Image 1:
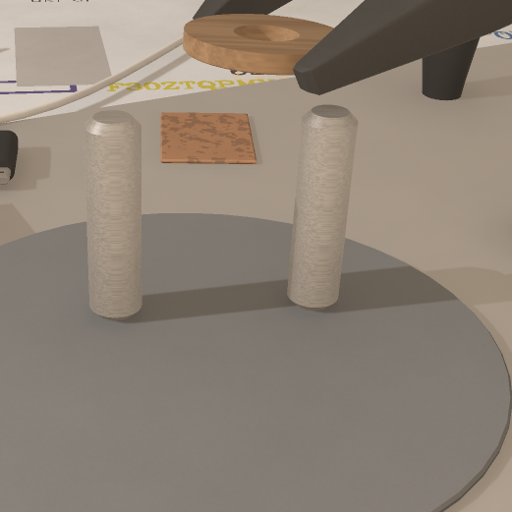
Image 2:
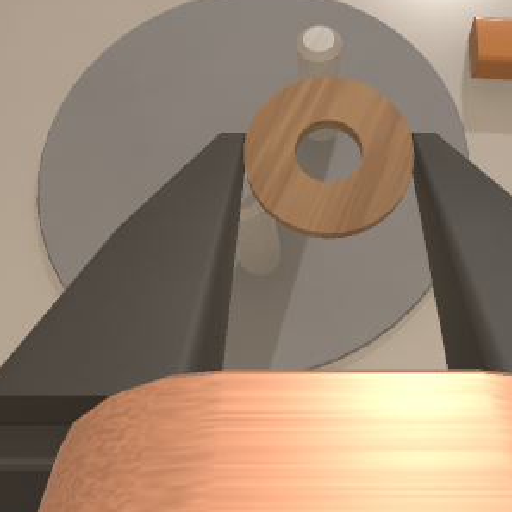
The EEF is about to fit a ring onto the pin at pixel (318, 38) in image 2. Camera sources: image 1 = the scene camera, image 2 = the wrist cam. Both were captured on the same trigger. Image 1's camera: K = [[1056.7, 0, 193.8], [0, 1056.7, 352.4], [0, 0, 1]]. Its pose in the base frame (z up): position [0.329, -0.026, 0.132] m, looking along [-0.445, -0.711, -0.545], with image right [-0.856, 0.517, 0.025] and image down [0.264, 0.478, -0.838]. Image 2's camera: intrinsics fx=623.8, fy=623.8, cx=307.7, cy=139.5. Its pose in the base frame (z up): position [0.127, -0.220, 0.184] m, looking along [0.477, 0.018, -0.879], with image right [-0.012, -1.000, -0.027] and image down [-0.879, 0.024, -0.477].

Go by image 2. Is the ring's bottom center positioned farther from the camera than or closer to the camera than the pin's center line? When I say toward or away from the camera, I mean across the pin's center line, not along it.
Closer
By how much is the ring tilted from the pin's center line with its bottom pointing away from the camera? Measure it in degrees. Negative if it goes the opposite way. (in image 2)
3
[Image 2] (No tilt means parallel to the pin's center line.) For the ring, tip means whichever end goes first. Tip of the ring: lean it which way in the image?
Right
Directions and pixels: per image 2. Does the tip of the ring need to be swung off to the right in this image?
Yes.
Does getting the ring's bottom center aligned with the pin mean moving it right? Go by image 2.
No
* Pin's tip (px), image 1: (112, 116)
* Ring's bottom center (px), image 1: (264, 52)
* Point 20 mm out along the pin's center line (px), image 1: (110, 22)
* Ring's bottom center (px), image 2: (328, 158)
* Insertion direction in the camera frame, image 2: [0.03, 0.48, 0.88]
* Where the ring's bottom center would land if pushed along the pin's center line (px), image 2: (328, 173)
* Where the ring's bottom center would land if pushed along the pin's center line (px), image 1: (262, 86)
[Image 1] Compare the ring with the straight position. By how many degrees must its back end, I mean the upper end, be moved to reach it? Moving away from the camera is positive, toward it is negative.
-3°
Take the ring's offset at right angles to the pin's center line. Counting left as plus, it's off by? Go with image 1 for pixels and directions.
-33 mm
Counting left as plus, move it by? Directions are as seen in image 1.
33 mm
